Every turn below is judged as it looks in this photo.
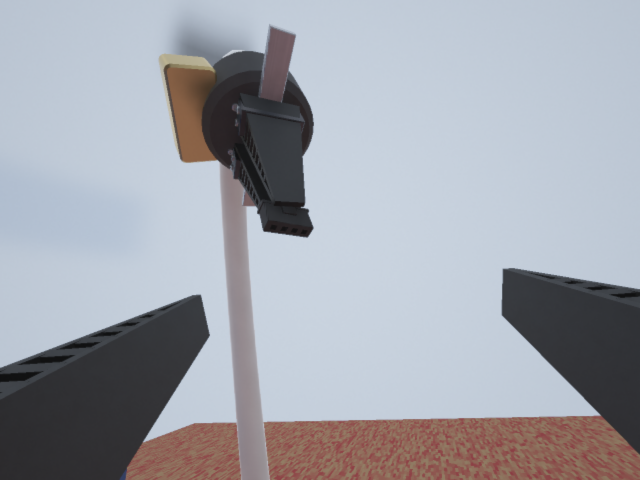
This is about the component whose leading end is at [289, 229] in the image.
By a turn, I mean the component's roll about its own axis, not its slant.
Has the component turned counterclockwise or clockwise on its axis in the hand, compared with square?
clockwise
